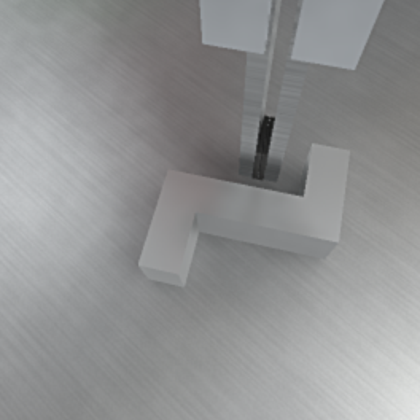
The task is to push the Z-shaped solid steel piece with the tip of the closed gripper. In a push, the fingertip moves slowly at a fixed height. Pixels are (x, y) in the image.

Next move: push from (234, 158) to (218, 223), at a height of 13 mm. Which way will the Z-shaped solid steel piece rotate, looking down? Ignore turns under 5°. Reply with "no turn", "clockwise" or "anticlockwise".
anticlockwise

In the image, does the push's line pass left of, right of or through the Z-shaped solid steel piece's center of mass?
Left of it

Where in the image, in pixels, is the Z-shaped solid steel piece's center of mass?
(248, 215)

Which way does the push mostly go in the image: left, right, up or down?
down
